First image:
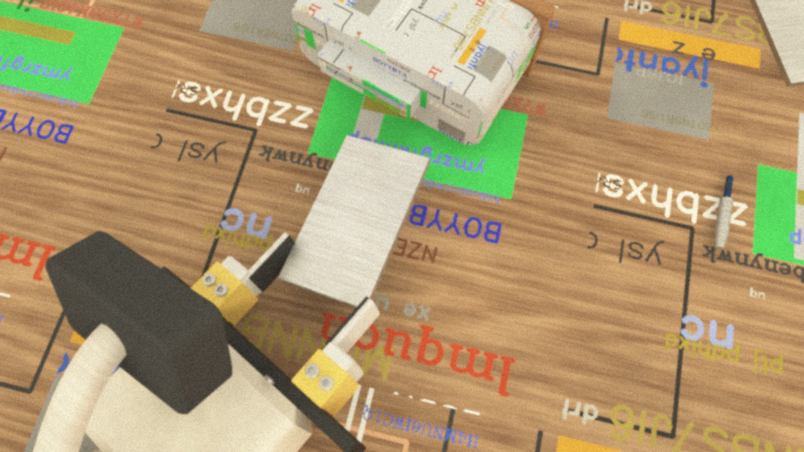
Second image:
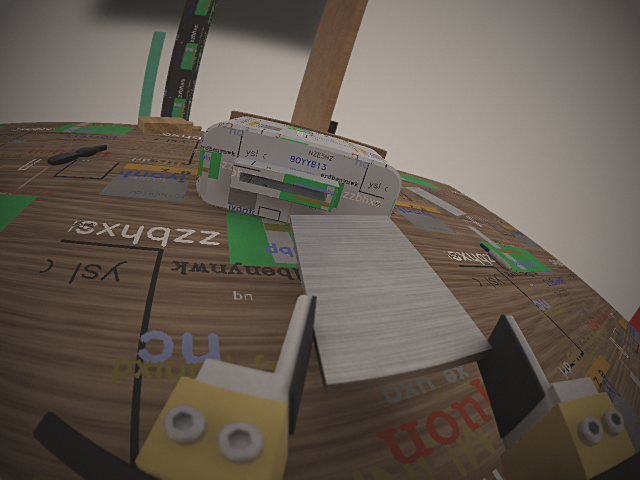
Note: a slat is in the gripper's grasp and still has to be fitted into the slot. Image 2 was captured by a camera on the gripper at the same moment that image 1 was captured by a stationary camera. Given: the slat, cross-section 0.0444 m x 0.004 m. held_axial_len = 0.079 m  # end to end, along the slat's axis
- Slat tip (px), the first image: [388, 148]
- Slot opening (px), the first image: [363, 87]
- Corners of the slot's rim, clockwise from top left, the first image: [326, 64], [401, 105], [401, 110], [327, 70]
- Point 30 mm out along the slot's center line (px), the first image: [331, 132]
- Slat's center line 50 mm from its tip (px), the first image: [347, 237]
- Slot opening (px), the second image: [283, 186]
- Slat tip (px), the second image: [340, 219]
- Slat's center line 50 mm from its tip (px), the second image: [380, 293]
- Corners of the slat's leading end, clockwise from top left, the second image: [290, 214], [387, 215], [385, 223], [289, 223]
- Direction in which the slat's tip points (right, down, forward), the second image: [-0.18, -0.50, 0.85]
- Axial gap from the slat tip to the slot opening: 22.3 mm
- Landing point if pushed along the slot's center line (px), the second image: [336, 201]
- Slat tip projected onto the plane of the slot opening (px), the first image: [411, 113]
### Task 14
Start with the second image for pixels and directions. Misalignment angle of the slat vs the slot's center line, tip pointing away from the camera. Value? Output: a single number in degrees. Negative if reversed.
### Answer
-2
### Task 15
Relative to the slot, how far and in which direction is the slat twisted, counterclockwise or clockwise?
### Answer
It's twisted 11° counterclockwise.
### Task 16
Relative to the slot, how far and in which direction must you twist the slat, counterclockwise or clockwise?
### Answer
Twist it 11° clockwise.
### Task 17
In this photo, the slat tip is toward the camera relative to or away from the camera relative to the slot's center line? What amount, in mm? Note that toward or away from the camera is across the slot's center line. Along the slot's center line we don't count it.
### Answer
Away, 7.1 mm
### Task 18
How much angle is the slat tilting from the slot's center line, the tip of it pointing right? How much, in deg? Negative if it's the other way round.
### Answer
-9
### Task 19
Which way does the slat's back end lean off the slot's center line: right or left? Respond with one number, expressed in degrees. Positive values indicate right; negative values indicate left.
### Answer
9
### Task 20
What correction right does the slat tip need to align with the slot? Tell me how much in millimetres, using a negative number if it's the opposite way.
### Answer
-27.4
